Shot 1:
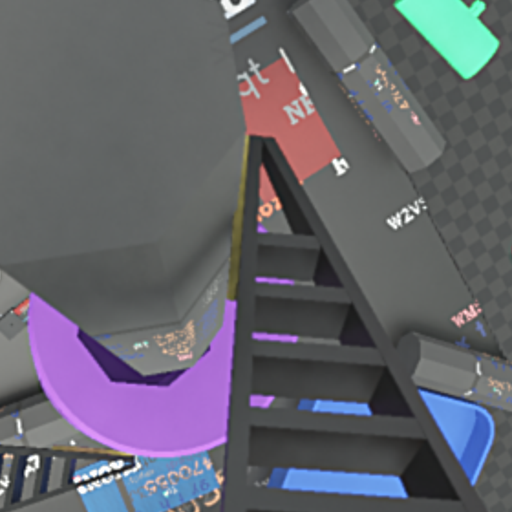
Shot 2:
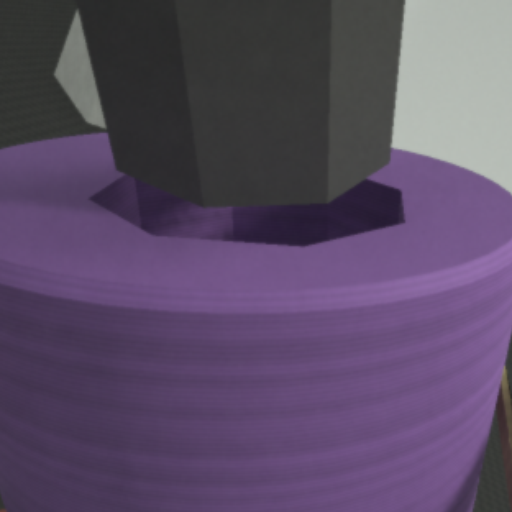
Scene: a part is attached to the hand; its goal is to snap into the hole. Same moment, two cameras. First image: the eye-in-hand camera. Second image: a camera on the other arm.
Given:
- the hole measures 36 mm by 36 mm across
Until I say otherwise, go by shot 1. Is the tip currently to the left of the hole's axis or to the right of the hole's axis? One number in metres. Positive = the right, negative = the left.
0.0027

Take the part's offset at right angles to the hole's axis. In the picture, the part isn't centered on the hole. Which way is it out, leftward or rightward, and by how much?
Rightward, 2.7 mm

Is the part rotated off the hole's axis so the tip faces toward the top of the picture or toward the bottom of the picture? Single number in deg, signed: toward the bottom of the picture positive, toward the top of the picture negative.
1

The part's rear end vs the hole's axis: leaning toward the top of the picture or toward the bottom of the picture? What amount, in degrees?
Up, 1°

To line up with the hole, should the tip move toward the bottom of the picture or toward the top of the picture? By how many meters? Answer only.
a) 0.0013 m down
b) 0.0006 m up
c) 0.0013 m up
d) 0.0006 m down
d

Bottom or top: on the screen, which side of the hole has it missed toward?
top

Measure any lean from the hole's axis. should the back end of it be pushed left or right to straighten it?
right

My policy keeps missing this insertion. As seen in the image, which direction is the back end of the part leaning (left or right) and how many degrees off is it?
Left, 13 degrees
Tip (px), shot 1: (161, 311)
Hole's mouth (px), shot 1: (148, 315)
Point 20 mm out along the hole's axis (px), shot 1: (159, 304)
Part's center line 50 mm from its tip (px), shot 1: (144, 271)
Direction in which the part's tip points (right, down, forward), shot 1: [-0.06, 0.36, 0.93]
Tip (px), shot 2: (254, 142)
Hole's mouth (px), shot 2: (259, 194)
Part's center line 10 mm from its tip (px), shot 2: (248, 53)
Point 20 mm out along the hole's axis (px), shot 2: (253, 3)
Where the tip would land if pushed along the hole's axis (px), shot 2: (256, 188)
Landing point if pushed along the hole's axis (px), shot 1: (158, 313)

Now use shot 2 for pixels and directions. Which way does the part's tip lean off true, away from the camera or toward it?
Away
